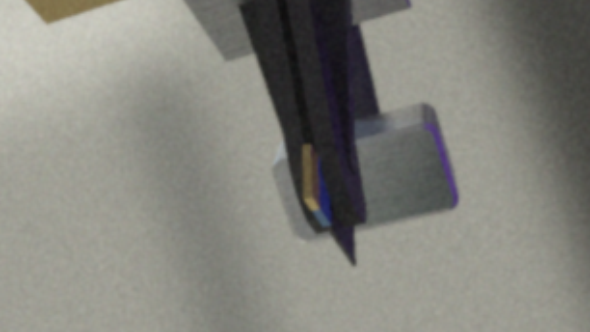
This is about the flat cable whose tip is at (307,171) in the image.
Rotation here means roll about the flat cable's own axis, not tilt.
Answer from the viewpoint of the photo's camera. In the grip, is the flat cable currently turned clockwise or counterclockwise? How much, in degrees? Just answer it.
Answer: Clockwise, 7 degrees
